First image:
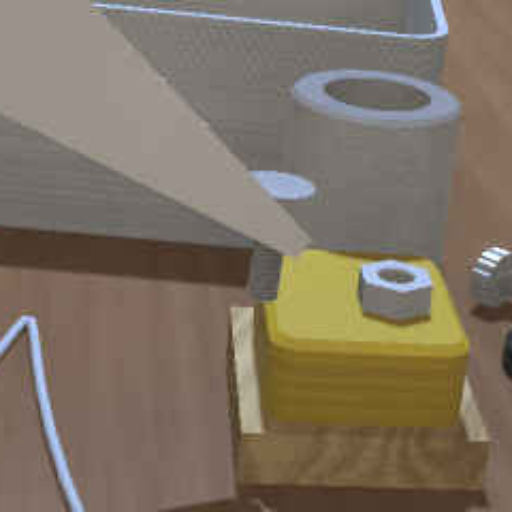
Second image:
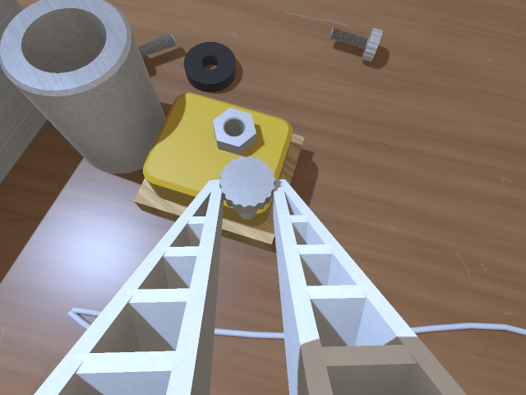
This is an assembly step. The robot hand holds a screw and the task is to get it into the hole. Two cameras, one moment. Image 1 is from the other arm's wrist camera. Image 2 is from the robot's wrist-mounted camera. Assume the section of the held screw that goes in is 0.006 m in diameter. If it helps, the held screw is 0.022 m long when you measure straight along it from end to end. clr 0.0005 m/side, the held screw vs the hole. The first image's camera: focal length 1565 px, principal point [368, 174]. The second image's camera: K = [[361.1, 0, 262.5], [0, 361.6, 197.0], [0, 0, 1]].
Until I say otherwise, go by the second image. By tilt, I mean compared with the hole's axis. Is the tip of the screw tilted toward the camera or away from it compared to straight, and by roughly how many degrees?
Toward the camera, 2°

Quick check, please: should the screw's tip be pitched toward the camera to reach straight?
No

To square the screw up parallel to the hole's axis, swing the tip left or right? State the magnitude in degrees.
0°

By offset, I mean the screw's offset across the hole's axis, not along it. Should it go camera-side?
No.

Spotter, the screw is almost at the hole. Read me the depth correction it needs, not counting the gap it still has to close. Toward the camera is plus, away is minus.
-30.6 mm

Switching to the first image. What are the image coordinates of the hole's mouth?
[396, 275]

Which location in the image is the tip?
[262, 296]

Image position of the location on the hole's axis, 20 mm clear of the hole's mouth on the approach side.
[408, 181]

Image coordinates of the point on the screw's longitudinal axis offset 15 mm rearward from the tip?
[272, 222]

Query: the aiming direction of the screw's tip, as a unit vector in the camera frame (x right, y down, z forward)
[-0.15, 0.93, 0.33]

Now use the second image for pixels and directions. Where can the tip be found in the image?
[247, 211]

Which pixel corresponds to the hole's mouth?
[234, 126]

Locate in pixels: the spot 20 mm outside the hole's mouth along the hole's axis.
[231, 90]

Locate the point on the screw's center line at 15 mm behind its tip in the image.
[247, 192]

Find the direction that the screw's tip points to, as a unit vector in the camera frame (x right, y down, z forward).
[-0.04, 0.38, 0.92]

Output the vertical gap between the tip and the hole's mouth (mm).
0.3

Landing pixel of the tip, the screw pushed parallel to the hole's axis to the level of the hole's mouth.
[247, 211]

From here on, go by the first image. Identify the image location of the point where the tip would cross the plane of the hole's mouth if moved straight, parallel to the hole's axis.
[261, 297]
